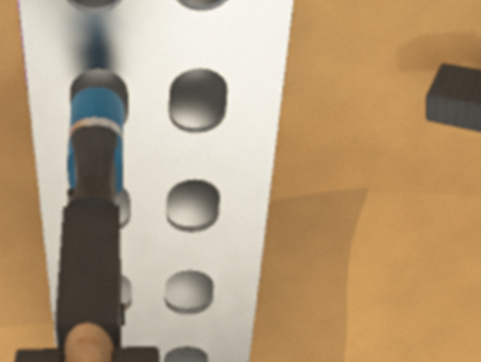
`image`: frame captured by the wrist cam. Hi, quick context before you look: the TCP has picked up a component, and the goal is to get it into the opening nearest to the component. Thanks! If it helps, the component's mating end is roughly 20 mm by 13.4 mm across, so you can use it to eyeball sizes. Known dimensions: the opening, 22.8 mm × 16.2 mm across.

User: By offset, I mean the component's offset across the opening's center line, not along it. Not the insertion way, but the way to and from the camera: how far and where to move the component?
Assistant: 6 mm farther from the camera
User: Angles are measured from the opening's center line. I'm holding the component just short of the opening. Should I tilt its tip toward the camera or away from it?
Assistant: Away from the camera.
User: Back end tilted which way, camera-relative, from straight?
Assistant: Away from the camera.
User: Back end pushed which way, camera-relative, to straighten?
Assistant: Toward the camera.
